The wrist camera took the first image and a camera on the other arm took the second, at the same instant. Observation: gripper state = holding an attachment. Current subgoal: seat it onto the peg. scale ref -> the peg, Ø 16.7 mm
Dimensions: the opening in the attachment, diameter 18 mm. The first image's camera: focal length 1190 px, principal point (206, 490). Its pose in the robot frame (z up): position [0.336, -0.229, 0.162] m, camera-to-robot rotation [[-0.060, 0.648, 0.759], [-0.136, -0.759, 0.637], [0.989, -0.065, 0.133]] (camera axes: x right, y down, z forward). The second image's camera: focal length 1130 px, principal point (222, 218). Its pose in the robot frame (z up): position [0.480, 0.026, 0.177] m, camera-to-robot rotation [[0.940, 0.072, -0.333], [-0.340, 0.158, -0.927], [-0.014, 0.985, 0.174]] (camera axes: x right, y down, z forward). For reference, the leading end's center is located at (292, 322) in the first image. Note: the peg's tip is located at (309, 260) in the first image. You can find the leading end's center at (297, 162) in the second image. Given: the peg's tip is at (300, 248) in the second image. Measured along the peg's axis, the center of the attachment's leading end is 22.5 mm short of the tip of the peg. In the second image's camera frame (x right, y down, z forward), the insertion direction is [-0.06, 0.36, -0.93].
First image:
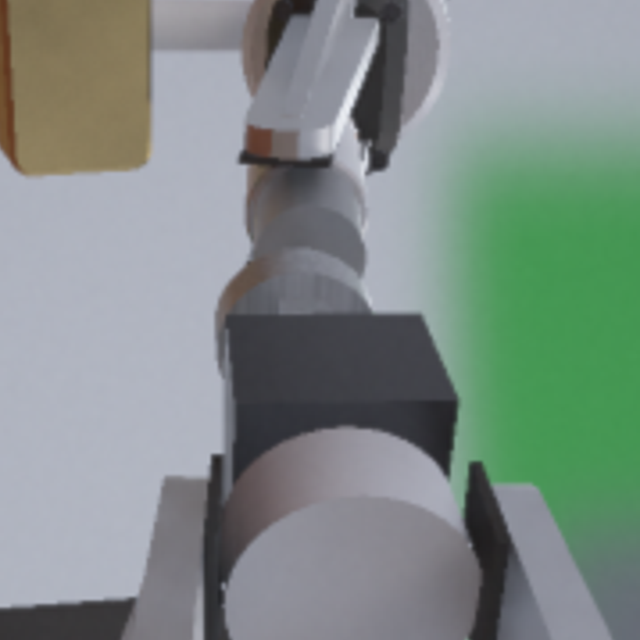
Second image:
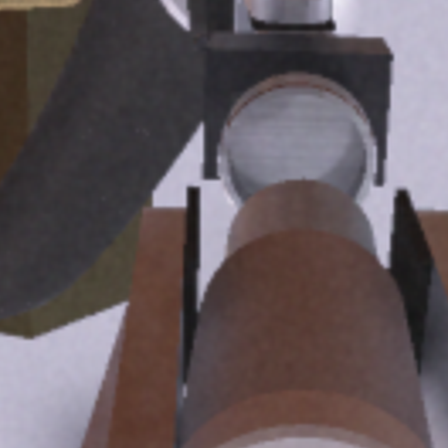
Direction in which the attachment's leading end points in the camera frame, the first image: [-0.03, -0.54, 0.84]
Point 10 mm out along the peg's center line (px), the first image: (311, 287)
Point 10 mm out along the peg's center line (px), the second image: (300, 216)
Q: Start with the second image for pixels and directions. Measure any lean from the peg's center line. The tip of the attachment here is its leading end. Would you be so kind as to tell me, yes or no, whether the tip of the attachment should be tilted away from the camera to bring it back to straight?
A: Yes
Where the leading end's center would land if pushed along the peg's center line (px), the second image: (297, 226)
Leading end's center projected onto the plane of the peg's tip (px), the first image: (291, 257)
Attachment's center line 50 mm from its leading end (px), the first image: (340, 543)
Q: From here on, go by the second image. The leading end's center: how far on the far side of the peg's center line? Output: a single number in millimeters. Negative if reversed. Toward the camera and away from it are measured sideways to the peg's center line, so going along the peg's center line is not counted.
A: -3
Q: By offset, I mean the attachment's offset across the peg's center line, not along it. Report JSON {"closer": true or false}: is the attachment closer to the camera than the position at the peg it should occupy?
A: {"closer": true}
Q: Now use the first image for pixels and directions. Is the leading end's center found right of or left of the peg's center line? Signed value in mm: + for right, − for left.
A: -3
